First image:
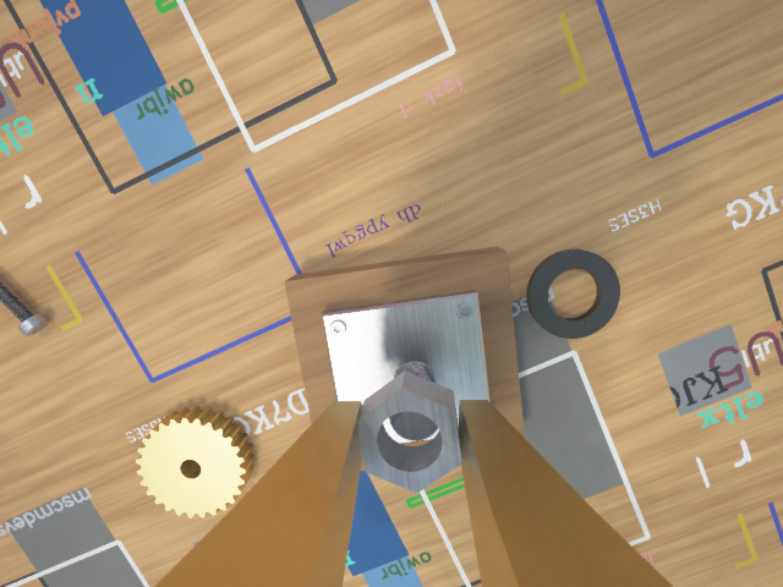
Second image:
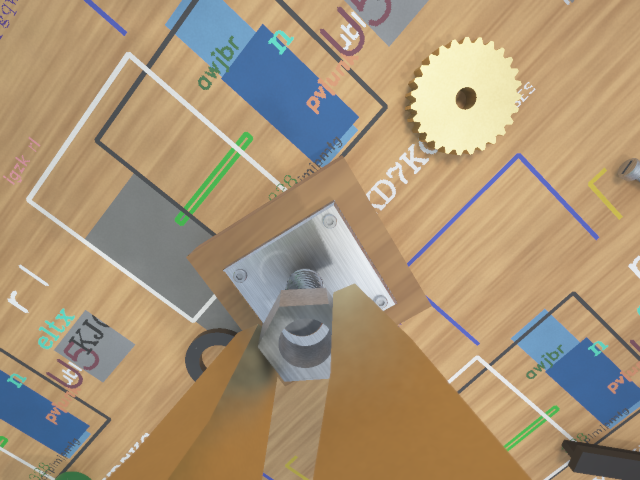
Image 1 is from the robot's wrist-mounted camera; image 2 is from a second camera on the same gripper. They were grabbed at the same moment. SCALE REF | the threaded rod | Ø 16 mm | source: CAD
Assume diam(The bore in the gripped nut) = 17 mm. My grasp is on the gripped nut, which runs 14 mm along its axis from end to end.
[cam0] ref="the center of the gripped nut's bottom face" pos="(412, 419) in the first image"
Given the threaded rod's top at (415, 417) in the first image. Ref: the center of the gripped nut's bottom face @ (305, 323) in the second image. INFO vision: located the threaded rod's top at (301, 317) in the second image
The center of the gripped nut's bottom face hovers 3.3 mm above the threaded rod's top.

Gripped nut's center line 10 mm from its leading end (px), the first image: (410, 435)
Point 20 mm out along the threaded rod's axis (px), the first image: (416, 452)
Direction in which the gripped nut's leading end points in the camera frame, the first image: [0.08, -0.20, 0.98]
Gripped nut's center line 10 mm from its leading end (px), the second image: (305, 338)
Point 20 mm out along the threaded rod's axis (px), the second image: (298, 348)
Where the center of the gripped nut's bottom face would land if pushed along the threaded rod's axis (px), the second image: (305, 319)
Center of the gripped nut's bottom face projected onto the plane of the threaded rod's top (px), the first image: (412, 414)
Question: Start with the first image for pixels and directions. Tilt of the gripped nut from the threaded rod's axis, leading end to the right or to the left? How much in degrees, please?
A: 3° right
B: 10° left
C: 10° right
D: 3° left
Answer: A
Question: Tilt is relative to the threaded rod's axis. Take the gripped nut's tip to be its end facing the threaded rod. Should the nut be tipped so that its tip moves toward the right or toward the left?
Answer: Its tip should move toward the left.
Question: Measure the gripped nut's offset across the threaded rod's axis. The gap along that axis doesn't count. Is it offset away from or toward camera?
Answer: Toward
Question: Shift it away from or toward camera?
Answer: Away
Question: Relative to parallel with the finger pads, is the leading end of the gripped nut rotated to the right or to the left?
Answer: Right
